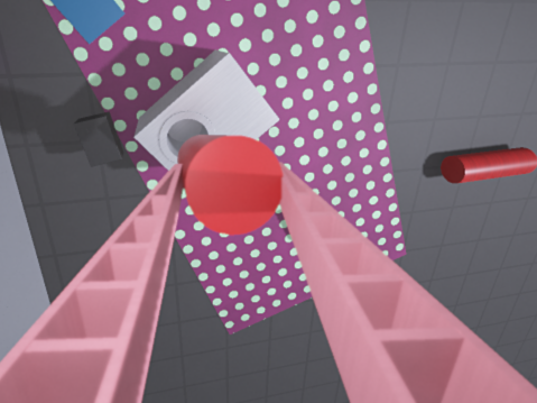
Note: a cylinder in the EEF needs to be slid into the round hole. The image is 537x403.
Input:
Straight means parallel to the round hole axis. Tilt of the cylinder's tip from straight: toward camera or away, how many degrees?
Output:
Away, 16.2°
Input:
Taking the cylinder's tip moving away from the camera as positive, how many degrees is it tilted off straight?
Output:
16.2°
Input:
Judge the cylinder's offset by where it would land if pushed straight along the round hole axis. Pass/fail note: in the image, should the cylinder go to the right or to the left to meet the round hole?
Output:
To the left
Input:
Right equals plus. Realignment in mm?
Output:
-5.6 mm
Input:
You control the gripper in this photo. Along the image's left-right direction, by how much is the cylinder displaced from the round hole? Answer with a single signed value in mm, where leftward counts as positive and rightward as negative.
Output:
-5.6 mm
